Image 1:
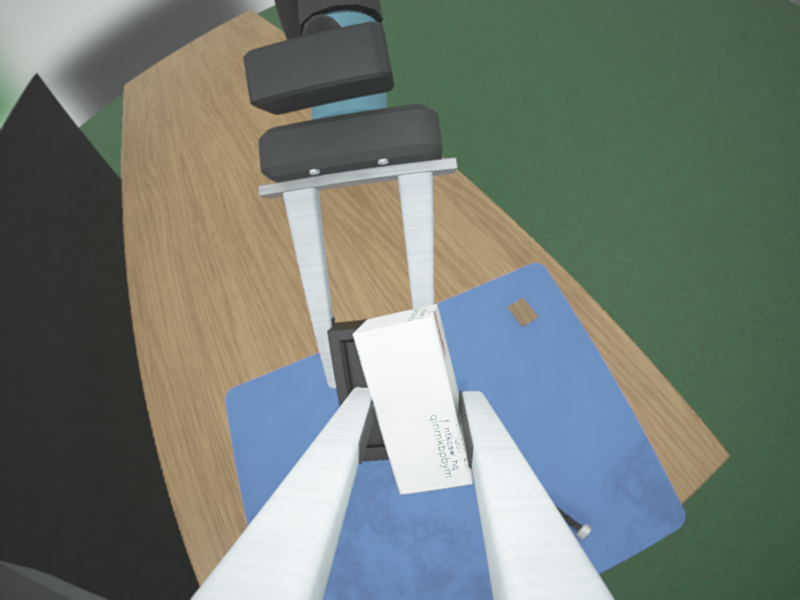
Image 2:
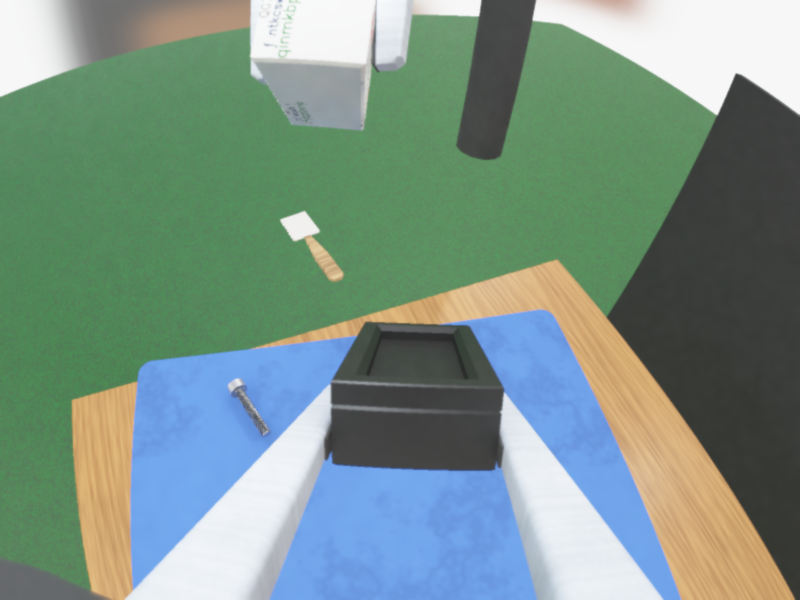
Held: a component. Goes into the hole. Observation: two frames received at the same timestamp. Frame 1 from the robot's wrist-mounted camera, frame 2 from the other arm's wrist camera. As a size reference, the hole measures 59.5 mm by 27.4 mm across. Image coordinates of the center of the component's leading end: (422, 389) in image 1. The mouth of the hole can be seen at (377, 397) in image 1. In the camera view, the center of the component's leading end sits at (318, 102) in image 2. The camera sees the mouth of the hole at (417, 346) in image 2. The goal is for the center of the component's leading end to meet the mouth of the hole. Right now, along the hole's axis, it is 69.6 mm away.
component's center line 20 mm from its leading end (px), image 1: (415, 413)
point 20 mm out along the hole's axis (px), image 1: (372, 411)
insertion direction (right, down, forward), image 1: [0.08, -0.14, 0.99]
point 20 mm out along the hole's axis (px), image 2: (420, 284)
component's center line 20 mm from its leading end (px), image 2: (329, 35)
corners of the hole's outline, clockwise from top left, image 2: (381, 325), (453, 328), (471, 377), (364, 373)
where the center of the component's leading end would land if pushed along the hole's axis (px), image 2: (313, 366)
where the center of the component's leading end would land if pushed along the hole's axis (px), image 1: (426, 342)
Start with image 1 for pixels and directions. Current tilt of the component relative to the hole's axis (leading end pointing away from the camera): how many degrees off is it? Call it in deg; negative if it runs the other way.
-2.8
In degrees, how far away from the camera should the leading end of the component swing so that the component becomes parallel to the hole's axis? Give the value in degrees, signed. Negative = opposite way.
2.8
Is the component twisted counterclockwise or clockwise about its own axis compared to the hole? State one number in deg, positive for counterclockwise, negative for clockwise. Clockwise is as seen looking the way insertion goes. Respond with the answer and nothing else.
6.9
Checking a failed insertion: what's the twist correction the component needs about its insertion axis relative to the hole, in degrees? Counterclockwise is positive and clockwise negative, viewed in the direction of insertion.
-6.9°
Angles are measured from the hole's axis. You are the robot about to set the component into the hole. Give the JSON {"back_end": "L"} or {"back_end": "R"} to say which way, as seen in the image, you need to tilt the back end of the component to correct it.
{"back_end": "R"}
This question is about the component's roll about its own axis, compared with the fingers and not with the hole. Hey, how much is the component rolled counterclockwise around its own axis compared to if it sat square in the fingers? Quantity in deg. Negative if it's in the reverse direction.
15.7
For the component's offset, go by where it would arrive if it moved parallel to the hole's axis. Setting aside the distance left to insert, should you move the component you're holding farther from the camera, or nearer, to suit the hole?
Farther
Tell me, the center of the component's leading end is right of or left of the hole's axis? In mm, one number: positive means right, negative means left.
16.9
